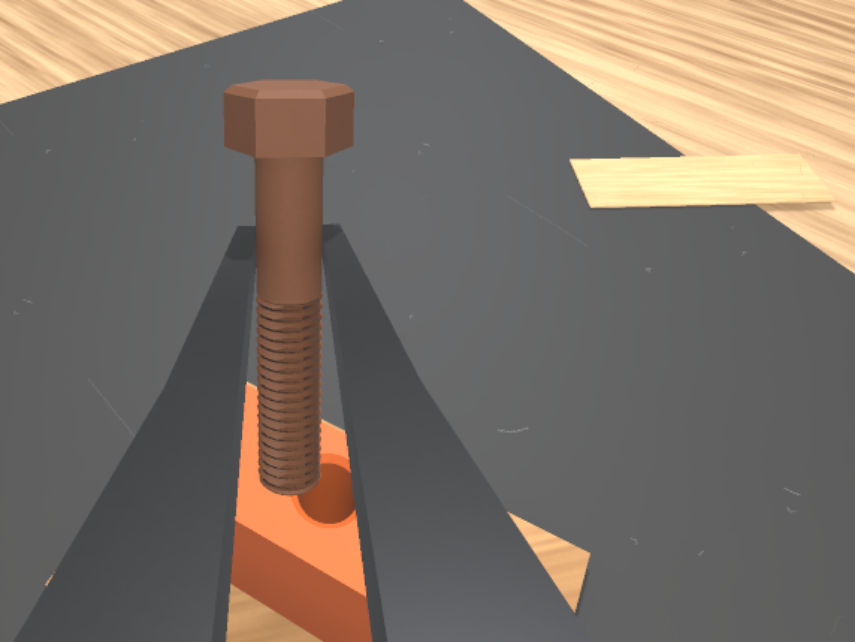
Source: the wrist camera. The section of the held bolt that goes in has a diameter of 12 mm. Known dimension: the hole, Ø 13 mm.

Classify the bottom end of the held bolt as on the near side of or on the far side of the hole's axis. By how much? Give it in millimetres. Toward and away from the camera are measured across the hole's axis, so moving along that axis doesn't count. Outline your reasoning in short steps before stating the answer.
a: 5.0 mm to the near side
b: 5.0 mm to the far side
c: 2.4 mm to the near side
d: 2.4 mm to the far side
Leading end at (289,477), hole at (328,489)
Gap along the axis ≈ 16.1 mm
Pushed straight in, it lands at (290,512)
Its miss has a component of 23.9 px to the near side
Scale that way ≈ 4.8 px/mm
Offset = 23.9 / 4.8 = 5.0 mm
Answer: a

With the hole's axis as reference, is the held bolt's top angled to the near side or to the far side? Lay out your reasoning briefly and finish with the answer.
If it were straight, the held bolt would be seen about 24° from end-on
It's seen about 55° from end-on
Its top leans 55 - 24 = 31° to the far side, so its leading end points to the near side
Answer: Far side

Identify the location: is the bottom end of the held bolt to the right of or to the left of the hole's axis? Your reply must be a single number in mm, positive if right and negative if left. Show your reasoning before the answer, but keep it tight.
Leading end at (289,477), hole at (328,489)
Gap along the axis ≈ 16.1 mm
Pushed straight in, it lands at (290,512)
Its miss has a component of 37.3 px left
Scale that way ≈ 4.82 px/mm
Offset = 37.3 / 4.82 = 7.7 mm
Answer: -7.7
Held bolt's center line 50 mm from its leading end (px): (289,224)
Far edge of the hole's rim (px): (328,459)
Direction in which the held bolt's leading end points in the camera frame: [0.00, 0.97, 0.25]
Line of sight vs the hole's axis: 24°
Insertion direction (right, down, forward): [0.02, 0.71, 0.70]
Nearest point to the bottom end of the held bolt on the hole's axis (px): (330,453)
